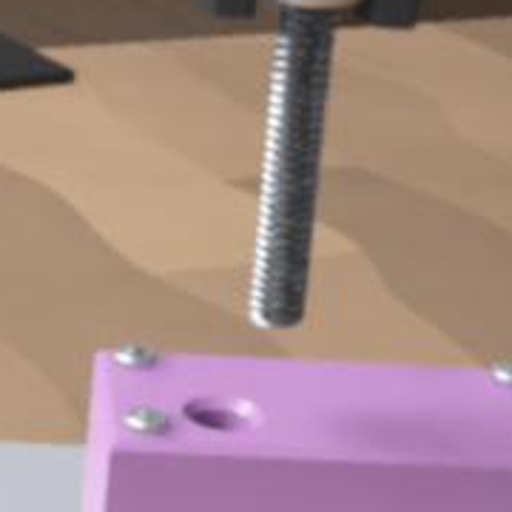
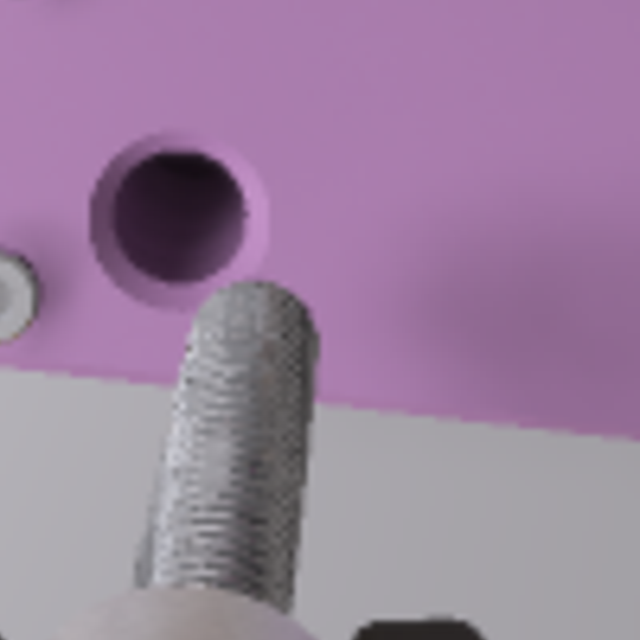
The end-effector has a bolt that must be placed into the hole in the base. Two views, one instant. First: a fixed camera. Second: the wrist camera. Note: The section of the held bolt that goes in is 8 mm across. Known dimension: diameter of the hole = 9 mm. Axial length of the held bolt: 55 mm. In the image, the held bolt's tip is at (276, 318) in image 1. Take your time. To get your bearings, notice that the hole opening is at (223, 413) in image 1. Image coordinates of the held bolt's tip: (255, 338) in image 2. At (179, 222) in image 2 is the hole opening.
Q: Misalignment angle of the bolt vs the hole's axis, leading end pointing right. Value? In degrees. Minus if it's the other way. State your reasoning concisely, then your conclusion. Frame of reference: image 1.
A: Leading end at (276, 318)
30 mm back along its center line: (296, 118)
If it were straight, that would be at (303, 111)
The difference has a component of 5.4 px left
At about 7.51 px/mm, that's 5.4 / 7.51 = 0.7 mm
Its tail end leans asin(0.7 / 30) = 1° that way, so its leading end points right
So: 1
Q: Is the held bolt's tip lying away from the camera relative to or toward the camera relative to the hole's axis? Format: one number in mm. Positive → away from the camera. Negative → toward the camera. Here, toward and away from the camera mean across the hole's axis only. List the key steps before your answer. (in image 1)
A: Image 1: leading end at (276, 318), hole at (223, 413)
Image 2: leading end at (255, 338), hole at (179, 222)
Let g be the gap along the axis, d the offset away from image 1's camera, and s the offset to the right in image 1
s ≈ 5.8 mm
In image 1 it looks 14.2 mm out along the axis: 0.91 g + 0.42 d = 14.2
In image 2 it looks 6.0 mm out along the axis: 0.24 g - 0.96 d + 0.12 s = 6.0
Solving: g = 16.3 mm, d = -1.5 mm
So: -1.5
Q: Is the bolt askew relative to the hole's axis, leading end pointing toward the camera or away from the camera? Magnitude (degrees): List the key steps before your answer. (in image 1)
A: If it were straight, the bolt would be seen about 68° from end-on
It's seen about 62° from end-on
Its tail end leans 68 - 62 = 6° toward the camera, so its leading end points away from the camera
So: Away, 6°
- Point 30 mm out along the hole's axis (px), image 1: (246, 218)
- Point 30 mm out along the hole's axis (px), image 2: (158, 353)
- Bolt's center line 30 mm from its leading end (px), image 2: (218, 557)
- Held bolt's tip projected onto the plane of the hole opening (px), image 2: (257, 269)
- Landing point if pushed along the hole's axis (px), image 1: (262, 422)
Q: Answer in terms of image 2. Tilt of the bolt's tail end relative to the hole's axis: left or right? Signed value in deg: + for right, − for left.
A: -3
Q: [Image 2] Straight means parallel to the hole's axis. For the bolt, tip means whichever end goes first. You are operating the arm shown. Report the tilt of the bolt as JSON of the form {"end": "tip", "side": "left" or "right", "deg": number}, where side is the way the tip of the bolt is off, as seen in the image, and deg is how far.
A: {"end": "tip", "side": "right", "deg": 3}
